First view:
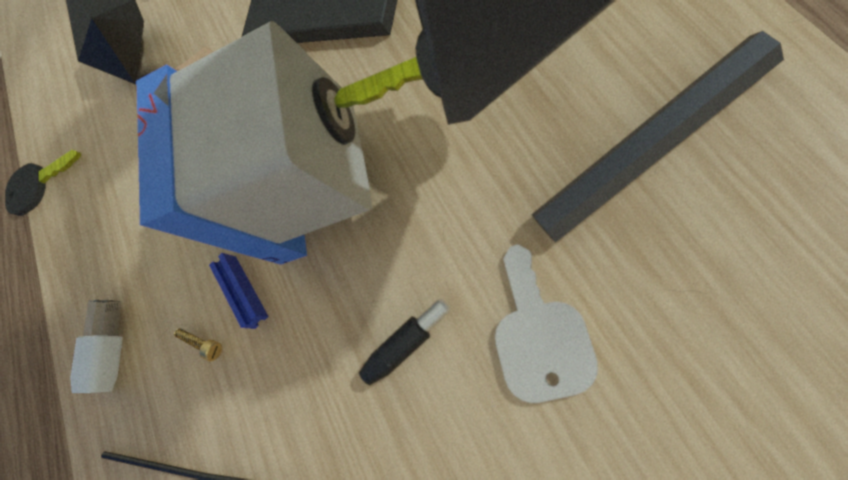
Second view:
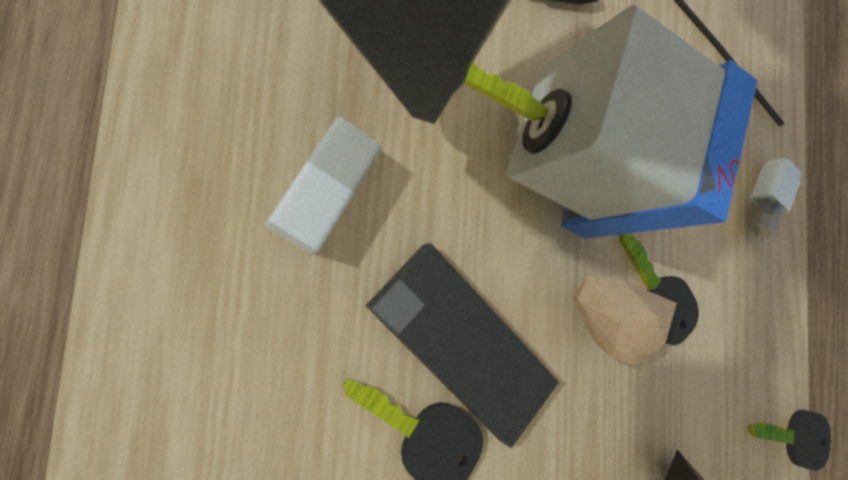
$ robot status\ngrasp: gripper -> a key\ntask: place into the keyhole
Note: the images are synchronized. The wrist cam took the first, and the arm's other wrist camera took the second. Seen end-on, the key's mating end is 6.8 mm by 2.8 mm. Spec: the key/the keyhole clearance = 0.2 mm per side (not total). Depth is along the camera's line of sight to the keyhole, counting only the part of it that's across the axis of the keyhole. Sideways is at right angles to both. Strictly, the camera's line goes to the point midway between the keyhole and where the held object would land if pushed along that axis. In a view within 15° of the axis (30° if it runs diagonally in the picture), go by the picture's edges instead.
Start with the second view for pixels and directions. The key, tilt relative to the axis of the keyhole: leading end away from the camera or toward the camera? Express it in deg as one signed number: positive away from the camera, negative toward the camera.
-2

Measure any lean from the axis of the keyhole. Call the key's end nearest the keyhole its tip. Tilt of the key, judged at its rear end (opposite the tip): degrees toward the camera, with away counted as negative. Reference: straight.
-2°

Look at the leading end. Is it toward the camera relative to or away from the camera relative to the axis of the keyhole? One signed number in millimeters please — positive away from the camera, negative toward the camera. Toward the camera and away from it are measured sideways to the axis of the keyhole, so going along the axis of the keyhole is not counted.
-2.6

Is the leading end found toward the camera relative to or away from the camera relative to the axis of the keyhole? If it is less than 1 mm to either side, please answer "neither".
Toward

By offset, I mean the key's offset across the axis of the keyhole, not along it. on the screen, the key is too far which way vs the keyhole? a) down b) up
b

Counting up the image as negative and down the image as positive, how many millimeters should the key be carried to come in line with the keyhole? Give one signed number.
+1.7 mm

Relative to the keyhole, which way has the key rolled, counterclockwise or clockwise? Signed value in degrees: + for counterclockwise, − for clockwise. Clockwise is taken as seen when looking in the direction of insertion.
+3

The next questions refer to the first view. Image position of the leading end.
(336, 103)

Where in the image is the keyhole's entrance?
(338, 109)

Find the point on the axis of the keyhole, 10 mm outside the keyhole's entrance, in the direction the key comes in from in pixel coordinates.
(366, 97)

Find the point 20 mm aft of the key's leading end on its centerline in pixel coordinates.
(395, 79)

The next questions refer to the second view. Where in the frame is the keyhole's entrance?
(542, 119)

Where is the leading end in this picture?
(545, 114)

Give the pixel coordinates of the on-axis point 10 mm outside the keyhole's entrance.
(516, 104)

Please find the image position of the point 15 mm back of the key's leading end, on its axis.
(504, 91)

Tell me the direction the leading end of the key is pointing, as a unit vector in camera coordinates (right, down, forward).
[0.89, 0.38, 0.27]

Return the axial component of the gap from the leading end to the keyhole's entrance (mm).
1.2

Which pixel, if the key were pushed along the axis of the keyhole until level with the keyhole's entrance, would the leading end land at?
(548, 116)

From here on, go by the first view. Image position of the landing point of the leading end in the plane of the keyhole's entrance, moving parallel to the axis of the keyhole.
(332, 104)

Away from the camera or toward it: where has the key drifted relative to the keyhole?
Toward it

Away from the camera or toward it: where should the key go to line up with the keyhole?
Away from it

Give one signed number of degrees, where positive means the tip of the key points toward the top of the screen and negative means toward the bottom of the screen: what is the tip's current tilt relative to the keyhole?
2

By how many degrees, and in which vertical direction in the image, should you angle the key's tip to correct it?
2° down
